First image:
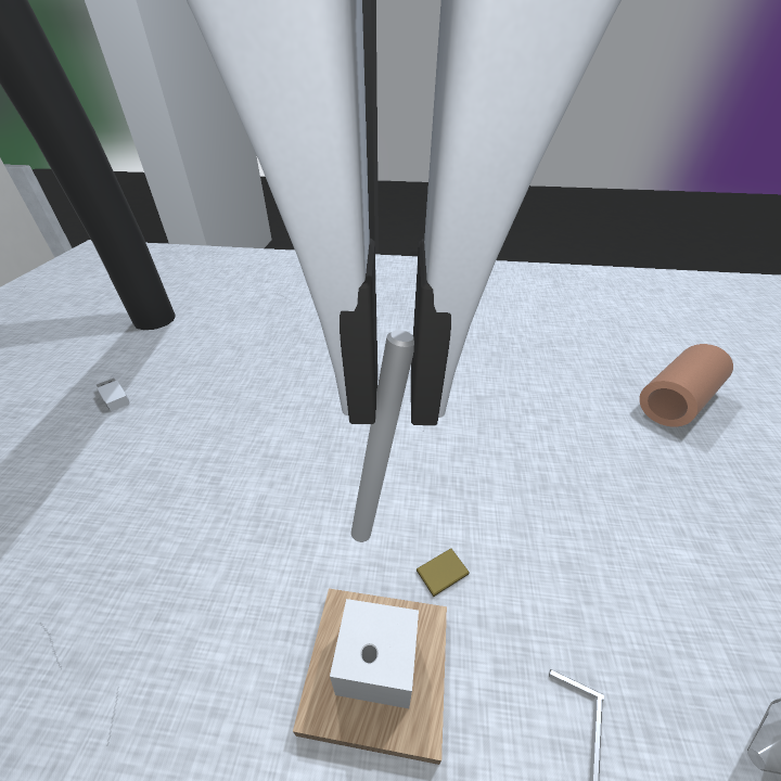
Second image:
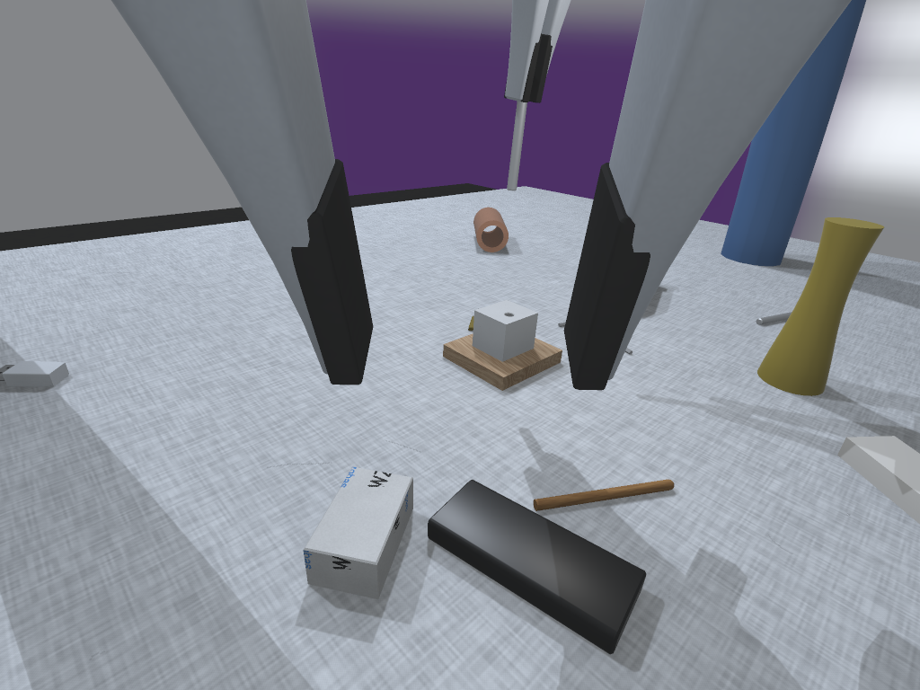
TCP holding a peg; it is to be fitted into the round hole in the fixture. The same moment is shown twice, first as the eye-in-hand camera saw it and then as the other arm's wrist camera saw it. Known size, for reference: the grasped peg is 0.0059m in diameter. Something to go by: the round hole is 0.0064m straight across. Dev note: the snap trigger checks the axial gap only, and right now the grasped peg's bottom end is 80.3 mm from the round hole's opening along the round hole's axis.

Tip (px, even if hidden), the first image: [360, 534]
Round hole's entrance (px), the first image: [369, 653]
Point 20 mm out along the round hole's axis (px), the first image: [367, 635]
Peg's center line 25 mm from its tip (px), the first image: [372, 477]
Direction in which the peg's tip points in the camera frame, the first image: [-0.16, 0.79, 0.59]
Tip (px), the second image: [511, 190]
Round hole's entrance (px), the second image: [509, 314]
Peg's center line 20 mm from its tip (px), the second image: [515, 155]
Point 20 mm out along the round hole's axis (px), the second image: [512, 286]
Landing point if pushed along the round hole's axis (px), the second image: [500, 312]
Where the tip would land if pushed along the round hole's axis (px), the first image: [368, 635]
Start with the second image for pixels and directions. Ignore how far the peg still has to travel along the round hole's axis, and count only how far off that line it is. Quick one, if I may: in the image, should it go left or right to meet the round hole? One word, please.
right
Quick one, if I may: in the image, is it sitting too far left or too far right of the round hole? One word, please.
left
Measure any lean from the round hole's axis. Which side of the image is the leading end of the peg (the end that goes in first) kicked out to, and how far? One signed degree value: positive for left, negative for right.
2°
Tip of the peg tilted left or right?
Left
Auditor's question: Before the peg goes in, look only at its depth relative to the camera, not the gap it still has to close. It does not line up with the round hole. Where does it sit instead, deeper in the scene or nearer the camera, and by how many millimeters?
Deeper in the scene, 3.0 mm
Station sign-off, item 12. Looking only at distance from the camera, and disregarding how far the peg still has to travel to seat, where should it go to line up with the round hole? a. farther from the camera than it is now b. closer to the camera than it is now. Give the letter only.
b
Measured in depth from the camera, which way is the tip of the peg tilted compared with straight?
Toward the camera
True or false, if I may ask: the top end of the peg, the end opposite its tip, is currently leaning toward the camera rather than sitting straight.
False
